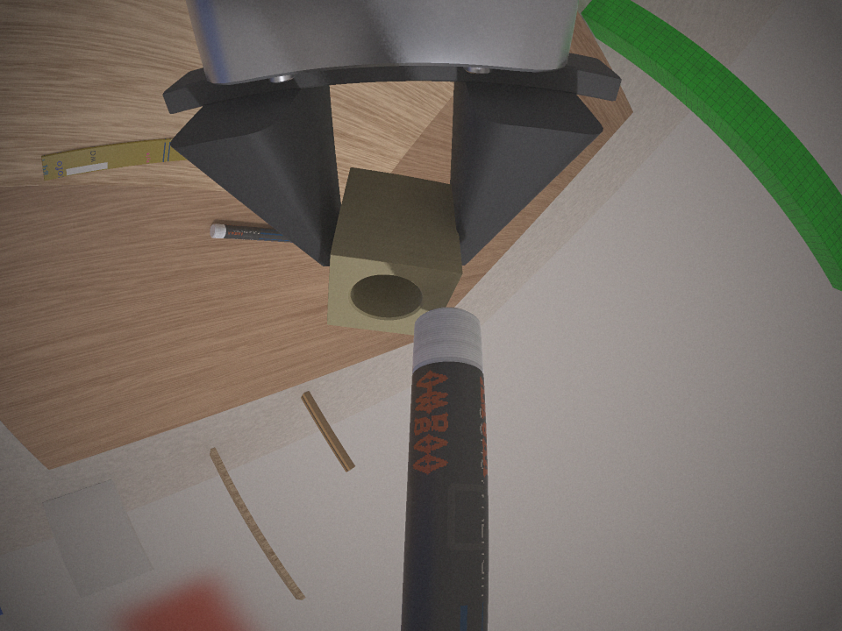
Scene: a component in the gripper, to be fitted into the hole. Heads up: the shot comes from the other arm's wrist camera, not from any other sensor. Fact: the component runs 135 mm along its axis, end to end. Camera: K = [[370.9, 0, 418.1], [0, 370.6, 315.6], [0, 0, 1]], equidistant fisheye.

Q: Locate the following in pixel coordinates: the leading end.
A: [447, 323]

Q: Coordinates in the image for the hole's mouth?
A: [386, 299]

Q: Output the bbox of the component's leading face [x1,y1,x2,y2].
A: [419, 307, 475, 338]

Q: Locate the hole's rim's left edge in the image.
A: [350, 299]

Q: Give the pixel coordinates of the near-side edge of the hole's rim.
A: [383, 276]

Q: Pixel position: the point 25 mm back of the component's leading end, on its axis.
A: [447, 431]

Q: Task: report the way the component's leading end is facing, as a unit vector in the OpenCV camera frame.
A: [0.03, -0.82, 0.57]

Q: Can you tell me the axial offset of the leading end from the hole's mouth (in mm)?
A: 5.7

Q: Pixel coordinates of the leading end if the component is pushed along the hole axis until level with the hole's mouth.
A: [446, 303]

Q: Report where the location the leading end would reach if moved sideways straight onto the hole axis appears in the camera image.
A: [384, 319]

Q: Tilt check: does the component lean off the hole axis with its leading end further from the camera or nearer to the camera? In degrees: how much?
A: 1° further

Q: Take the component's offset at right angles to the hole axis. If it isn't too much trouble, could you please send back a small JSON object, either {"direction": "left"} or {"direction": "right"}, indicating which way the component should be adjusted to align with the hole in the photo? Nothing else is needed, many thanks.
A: {"direction": "left"}

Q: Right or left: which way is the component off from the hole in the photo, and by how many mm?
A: Right, 14.0 mm

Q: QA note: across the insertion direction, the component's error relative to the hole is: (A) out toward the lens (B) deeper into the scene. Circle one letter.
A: B

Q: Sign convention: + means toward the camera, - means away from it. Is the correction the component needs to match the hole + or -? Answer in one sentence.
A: The correction is +.
